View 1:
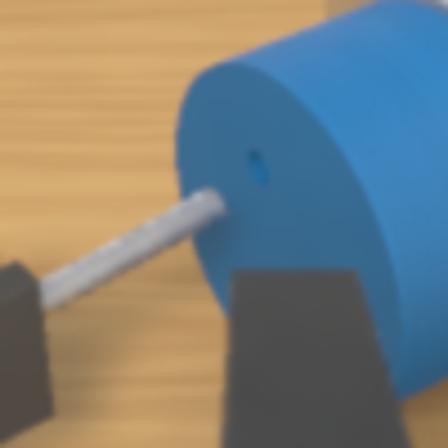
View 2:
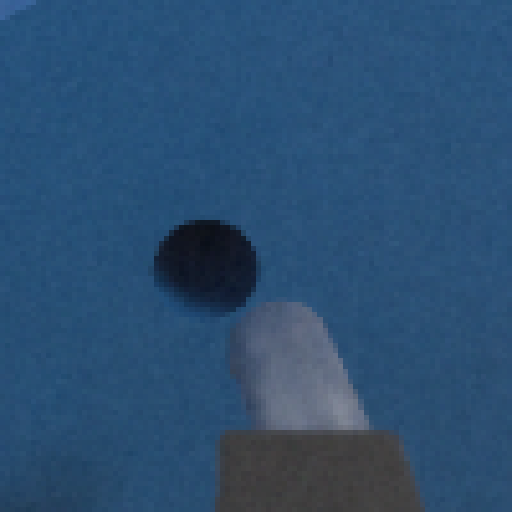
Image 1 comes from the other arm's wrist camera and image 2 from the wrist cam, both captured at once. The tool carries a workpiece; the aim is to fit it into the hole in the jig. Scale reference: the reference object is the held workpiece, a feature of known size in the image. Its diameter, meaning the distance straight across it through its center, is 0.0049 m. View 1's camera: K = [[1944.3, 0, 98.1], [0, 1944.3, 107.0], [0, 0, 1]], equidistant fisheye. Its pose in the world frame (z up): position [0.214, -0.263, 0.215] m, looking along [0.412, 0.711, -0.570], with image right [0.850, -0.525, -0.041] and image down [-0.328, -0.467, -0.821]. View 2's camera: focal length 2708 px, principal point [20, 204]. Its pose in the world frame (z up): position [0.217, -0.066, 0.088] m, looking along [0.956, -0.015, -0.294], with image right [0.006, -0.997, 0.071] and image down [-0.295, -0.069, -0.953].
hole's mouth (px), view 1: [258, 168]
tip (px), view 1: [214, 203]
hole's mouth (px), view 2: [205, 270]
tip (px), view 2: [277, 348]
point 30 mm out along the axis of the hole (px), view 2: [249, 507]
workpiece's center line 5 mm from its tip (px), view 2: [295, 392]
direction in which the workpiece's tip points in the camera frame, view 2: [-0.08, -0.35, 0.93]
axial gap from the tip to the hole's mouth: 9.8 mm
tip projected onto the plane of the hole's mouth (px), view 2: [261, 281]
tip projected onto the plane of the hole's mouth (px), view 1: [270, 180]

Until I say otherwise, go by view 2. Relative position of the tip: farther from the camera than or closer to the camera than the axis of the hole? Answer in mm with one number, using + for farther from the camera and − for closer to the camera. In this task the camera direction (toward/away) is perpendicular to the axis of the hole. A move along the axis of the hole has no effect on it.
+1.2

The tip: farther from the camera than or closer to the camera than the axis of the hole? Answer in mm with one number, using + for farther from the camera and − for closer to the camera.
+1.2

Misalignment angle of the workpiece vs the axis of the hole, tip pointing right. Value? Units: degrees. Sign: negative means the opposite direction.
-4

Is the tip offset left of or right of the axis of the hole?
right

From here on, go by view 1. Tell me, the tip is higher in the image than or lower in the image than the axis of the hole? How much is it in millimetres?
2.3 mm lower

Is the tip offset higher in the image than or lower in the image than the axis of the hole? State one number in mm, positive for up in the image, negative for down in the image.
-2.3

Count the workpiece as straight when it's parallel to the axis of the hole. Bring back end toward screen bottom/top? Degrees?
Toward screen top, 6°

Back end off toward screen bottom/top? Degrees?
Toward screen bottom, 6°
